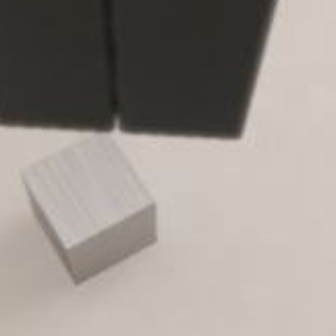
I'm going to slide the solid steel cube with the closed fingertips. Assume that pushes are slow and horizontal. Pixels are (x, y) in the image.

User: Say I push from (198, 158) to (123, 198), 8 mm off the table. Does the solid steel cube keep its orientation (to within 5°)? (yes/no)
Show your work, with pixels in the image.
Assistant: In the image, it goes mostly left.
The center of mass is at (91, 207). Projected to the push's height, it's at (92, 215).
The push's line passes through the center of mass.
Pushing left, through the center of mass, slides it with almost no turn.
Answer: yes
